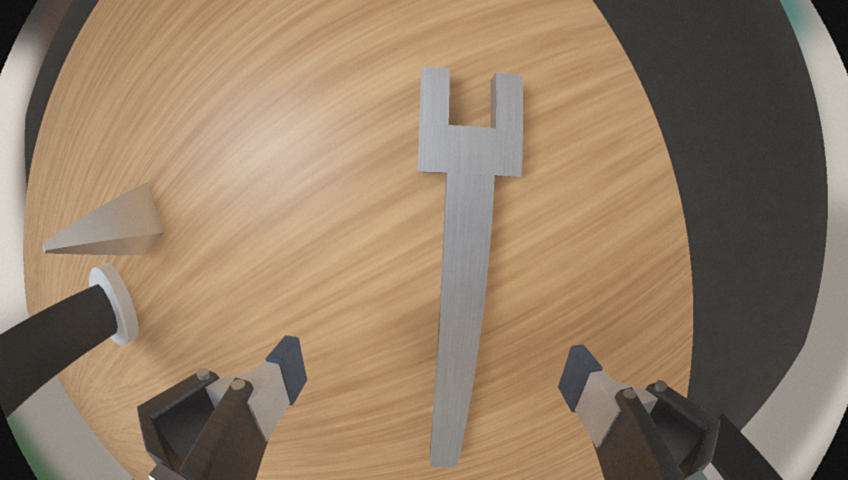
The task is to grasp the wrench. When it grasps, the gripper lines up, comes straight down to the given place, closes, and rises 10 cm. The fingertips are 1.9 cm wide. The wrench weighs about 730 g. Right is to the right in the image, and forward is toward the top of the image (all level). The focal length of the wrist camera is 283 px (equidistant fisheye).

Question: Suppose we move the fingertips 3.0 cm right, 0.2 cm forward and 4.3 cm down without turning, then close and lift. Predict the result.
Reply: The fingers miss it, and close on air.
